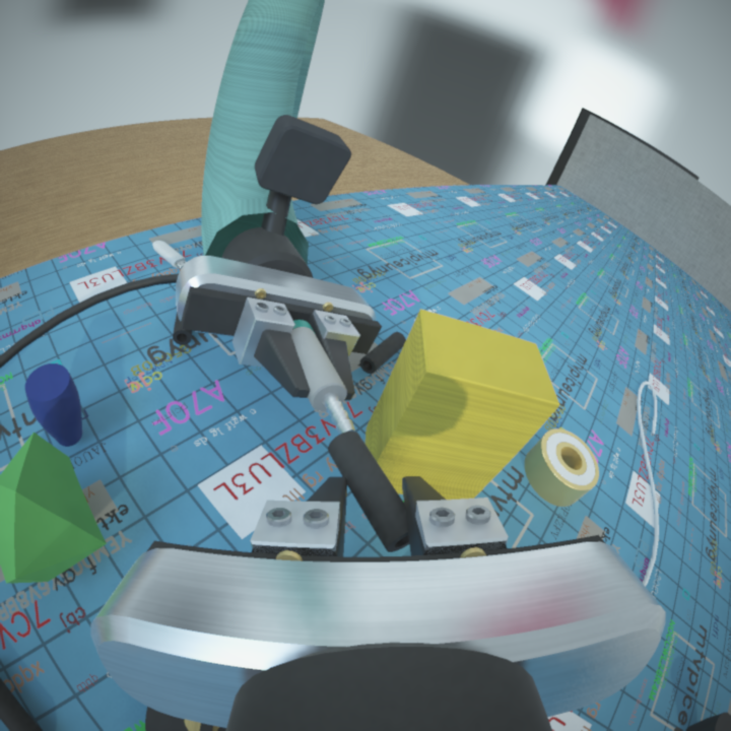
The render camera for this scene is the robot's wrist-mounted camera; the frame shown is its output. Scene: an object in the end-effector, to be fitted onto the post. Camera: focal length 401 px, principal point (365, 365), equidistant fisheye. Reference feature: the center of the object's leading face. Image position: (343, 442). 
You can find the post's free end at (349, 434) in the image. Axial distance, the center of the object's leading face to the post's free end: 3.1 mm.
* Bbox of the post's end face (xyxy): [342, 429, 355, 439]
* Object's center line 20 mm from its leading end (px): (372, 490)
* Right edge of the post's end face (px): (355, 431)
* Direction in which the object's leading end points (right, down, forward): [-0.46, -0.60, 0.65]

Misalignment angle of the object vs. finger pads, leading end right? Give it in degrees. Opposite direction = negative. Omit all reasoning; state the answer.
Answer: -27

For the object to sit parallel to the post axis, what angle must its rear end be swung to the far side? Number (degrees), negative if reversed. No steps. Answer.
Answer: -1

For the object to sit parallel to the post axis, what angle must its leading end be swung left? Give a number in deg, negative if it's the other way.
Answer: -3

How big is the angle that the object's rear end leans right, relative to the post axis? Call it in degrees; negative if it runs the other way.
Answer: 3
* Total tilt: 3°
